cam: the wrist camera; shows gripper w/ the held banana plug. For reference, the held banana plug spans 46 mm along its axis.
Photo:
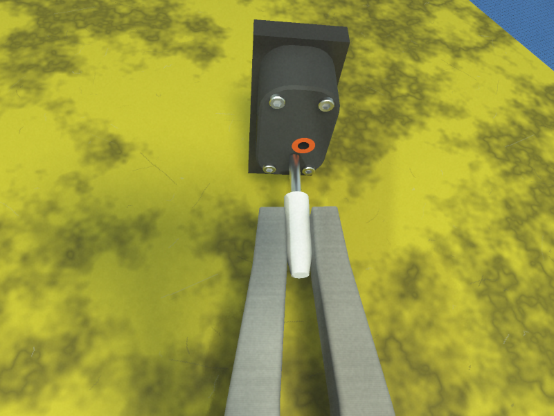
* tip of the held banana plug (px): x=294, y=156
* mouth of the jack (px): x=303, y=145
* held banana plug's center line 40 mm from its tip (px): x=299, y=257
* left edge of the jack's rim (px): x=297, y=146
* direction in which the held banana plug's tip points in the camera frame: [-0.03, -0.88, 0.48]
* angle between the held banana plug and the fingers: 0°
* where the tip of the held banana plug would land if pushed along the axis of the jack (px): x=293, y=153
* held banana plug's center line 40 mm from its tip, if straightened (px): x=298, y=255
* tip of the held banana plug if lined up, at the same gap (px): x=303, y=148
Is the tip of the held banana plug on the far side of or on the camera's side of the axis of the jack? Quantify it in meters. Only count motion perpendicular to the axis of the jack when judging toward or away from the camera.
far side, 0.004 m
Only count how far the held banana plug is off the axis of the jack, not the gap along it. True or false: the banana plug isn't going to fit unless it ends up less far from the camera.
True
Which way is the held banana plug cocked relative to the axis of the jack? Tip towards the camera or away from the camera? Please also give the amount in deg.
towards, 2°
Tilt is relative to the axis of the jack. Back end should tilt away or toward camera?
toward
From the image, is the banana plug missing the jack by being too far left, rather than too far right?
Yes
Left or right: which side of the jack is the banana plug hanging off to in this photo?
left
